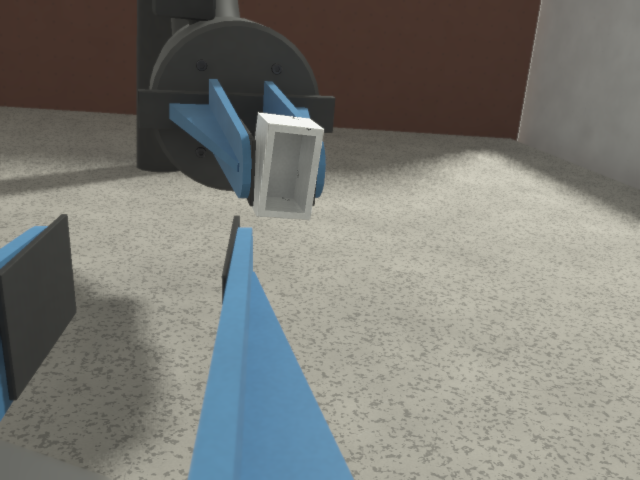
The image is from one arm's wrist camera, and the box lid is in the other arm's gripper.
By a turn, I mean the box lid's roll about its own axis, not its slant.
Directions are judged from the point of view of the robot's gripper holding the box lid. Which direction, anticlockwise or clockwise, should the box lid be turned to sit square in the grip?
clockwise
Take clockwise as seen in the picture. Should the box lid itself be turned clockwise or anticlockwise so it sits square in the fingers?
anticlockwise
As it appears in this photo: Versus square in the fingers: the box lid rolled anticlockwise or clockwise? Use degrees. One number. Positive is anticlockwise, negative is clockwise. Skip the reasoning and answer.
-5
